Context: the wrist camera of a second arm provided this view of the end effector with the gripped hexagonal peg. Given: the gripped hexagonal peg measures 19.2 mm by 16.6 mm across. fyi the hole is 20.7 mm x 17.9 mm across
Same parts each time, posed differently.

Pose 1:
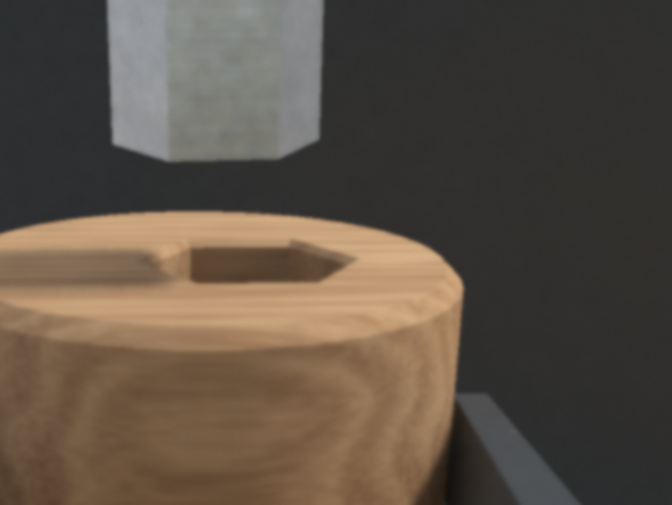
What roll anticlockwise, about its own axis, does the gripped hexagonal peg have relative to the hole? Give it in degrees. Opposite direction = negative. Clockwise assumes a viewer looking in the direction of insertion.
0
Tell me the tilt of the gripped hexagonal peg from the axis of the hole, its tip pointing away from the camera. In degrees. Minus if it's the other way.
+3
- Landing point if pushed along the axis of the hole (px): (215, 265)

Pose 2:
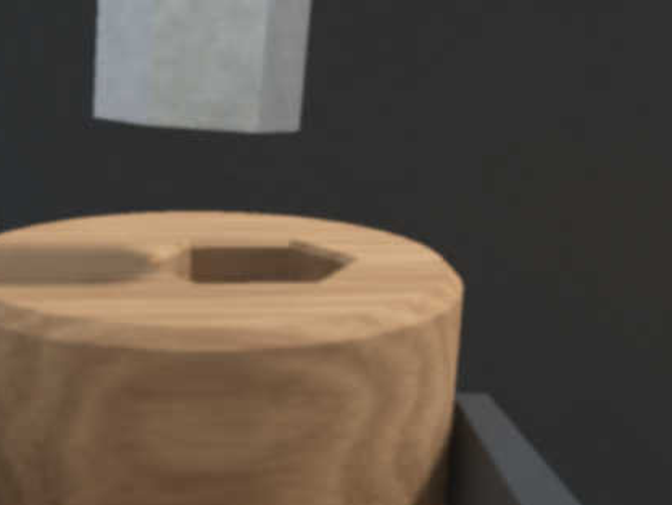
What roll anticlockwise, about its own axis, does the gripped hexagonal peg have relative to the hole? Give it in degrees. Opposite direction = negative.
0
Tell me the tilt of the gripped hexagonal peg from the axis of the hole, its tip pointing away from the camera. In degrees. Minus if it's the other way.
-5
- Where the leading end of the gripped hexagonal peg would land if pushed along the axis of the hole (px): (196, 263)

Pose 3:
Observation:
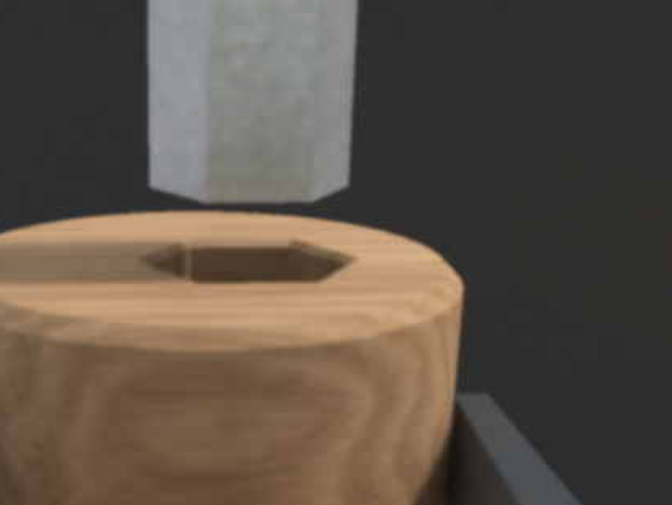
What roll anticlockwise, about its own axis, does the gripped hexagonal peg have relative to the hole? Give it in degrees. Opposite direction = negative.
0
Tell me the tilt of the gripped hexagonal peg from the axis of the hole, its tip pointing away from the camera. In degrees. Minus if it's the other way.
0
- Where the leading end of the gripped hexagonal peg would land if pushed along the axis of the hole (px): (247, 259)

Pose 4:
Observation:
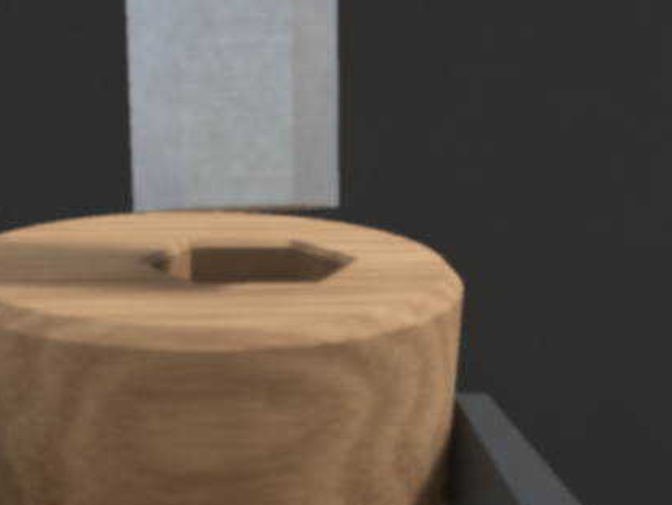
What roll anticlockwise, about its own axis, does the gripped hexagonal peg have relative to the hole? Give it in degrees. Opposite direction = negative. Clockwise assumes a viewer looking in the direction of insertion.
-3
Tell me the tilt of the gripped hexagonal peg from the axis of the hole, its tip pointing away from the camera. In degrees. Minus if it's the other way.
-12
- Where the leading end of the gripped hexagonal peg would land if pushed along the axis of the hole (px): (235, 269)

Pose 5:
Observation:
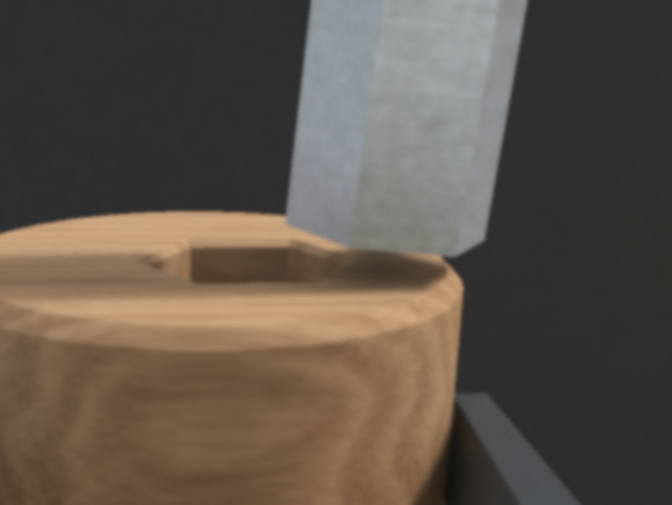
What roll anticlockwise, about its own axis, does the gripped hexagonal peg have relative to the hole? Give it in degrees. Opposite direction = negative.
-1
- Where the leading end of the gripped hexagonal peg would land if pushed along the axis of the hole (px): (382, 268)

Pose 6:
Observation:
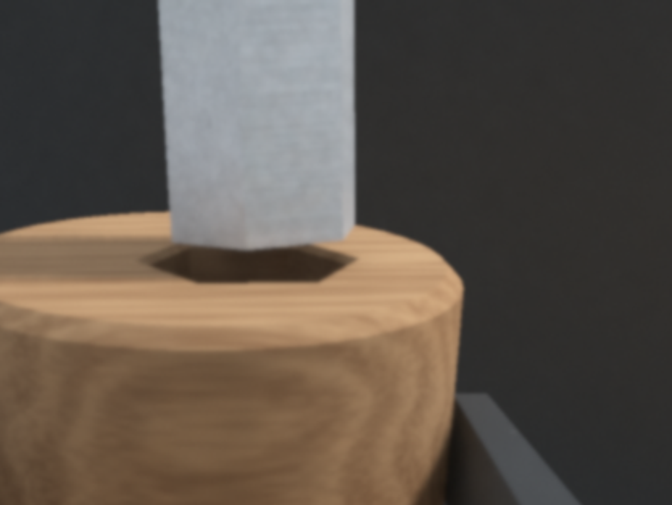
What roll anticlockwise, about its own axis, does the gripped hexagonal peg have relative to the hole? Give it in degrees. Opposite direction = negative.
+13
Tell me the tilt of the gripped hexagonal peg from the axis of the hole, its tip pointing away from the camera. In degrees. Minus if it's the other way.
-3
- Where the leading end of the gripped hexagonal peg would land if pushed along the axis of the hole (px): (264, 256)

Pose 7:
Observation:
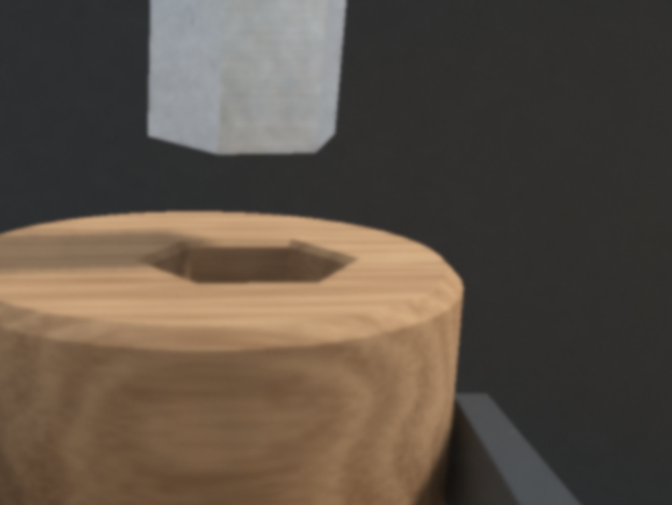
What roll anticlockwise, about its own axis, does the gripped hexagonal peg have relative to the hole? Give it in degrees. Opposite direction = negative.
+10
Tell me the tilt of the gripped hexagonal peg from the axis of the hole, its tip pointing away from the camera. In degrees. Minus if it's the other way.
+4
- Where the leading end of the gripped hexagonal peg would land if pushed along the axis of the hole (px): (240, 247)
